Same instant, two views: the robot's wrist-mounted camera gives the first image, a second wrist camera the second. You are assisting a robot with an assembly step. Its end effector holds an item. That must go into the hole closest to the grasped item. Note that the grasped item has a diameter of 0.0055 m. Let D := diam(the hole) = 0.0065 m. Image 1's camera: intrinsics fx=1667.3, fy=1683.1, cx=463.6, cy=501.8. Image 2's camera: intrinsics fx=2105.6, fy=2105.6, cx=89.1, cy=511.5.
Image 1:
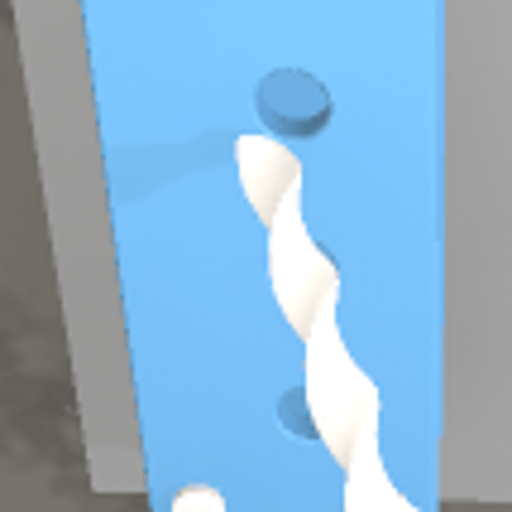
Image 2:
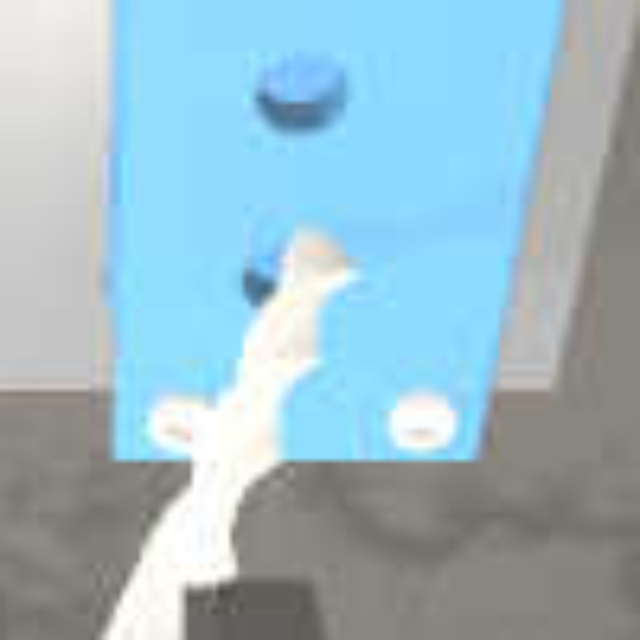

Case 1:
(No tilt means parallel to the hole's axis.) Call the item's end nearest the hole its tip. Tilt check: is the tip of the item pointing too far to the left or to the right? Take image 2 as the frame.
right
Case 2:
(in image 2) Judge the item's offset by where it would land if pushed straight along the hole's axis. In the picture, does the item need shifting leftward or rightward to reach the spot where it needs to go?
It needs shifting leftward.
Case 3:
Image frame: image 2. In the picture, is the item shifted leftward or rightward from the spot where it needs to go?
It's shifted rightward.
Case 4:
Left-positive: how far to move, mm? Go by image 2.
3.2 mm
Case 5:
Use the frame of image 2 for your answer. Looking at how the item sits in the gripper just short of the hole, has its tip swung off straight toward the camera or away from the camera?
Its tip has swung 15° away from the camera.
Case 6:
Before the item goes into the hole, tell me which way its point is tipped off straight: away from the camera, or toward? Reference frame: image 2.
Away
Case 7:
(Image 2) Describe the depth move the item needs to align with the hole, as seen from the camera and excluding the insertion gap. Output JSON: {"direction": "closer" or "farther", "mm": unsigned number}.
{"direction": "farther", "mm": 3.0}
